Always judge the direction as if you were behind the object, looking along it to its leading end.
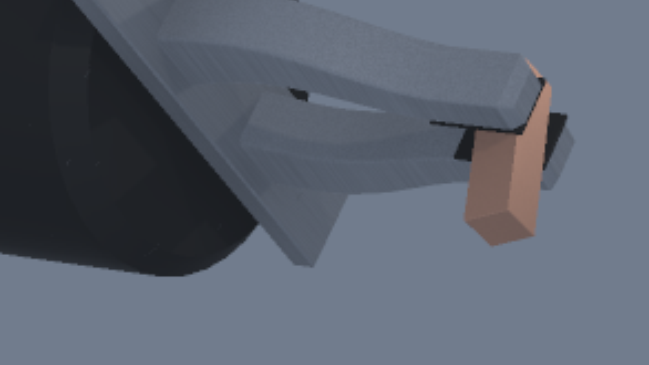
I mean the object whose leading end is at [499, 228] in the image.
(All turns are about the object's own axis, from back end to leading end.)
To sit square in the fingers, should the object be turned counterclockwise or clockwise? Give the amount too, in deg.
Counterclockwise, 10°
